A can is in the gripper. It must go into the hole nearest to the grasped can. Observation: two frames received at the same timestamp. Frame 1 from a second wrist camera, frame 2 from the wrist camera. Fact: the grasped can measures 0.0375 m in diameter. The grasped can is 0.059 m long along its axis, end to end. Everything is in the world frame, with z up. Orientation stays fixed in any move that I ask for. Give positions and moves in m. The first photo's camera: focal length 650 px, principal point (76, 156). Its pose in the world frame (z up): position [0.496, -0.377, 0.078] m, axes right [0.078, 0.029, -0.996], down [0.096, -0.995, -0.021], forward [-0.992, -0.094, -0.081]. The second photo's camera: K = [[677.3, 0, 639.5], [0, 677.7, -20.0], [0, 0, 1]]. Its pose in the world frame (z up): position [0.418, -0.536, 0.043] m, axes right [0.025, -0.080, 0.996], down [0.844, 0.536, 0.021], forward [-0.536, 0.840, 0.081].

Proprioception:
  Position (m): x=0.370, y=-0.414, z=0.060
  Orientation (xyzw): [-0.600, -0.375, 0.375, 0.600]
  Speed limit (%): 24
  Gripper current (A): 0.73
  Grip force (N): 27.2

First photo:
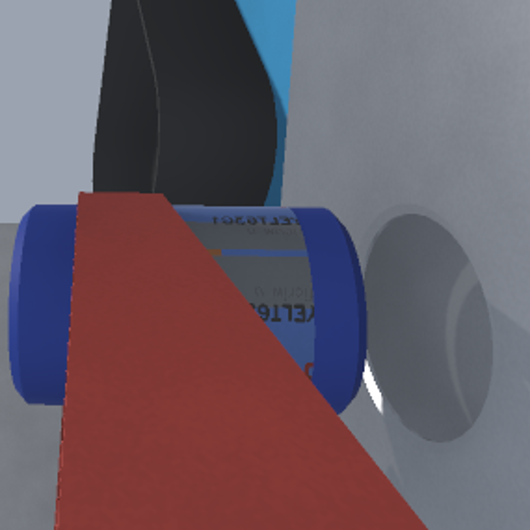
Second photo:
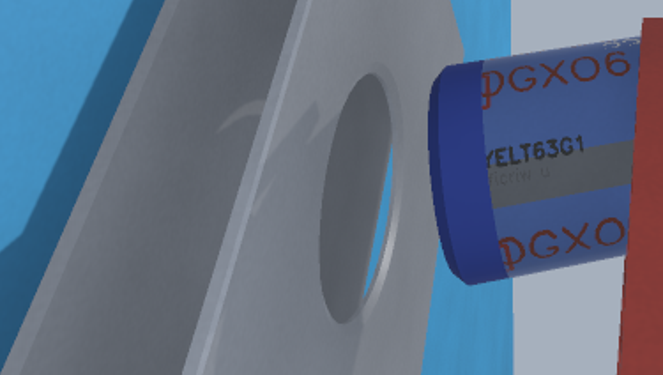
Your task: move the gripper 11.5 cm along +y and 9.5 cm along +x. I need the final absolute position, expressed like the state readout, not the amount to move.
x=0.465, y=-0.299, z=0.060

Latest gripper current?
0.73 A

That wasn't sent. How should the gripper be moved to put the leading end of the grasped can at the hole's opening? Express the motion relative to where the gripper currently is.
x=0.004, y=-0.002, z=-0.012
